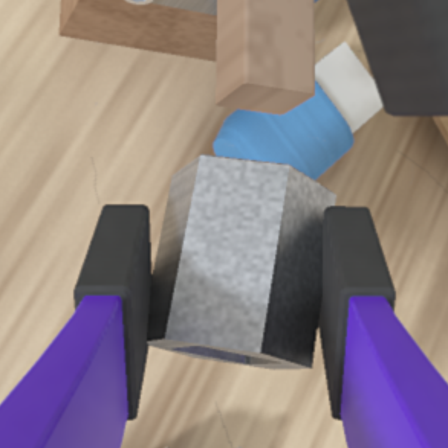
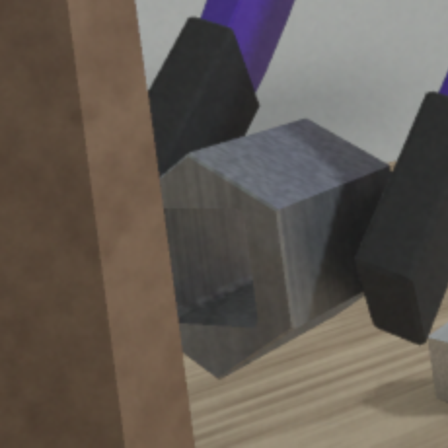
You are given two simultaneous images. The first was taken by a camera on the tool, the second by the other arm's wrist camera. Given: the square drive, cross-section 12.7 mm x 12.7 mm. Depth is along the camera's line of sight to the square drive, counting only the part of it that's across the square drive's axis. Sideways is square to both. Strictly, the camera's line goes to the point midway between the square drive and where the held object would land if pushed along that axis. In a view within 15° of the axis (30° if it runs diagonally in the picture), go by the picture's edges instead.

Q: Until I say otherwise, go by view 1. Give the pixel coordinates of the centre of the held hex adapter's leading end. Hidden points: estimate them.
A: (253, 183)
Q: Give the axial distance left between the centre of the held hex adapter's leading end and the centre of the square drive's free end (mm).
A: 15.2 mm
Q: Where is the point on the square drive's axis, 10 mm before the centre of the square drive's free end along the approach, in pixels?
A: (264, 159)
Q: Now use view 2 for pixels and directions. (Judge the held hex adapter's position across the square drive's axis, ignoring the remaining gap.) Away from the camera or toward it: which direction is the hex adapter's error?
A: Toward the camera.
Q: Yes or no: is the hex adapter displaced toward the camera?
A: Yes
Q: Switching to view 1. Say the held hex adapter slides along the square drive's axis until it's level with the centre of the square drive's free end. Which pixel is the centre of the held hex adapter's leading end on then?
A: (254, 89)
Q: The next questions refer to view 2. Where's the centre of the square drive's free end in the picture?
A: (113, 342)
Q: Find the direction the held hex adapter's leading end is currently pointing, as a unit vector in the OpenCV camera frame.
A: [-0.62, 0.04, -0.78]
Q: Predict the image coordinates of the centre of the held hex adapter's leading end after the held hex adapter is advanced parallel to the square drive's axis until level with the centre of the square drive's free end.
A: (139, 299)
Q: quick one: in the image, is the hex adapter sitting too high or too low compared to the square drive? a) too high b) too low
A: a
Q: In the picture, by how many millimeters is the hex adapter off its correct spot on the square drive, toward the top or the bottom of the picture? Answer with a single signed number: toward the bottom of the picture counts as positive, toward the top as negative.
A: -2.4 mm
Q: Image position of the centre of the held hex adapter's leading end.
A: (202, 266)
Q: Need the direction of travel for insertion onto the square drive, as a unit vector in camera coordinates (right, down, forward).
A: [-0.48, -0.01, -0.88]
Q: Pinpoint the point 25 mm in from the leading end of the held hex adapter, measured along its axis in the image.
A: (314, 219)
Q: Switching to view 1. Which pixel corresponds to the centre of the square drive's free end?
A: (264, 99)
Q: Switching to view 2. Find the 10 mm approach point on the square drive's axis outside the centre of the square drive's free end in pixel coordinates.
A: (157, 317)
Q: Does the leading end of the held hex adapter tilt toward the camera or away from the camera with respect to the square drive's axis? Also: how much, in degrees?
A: Away, 10 degrees
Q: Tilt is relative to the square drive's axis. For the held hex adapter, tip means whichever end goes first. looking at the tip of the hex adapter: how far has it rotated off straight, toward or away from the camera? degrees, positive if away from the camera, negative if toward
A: +10°
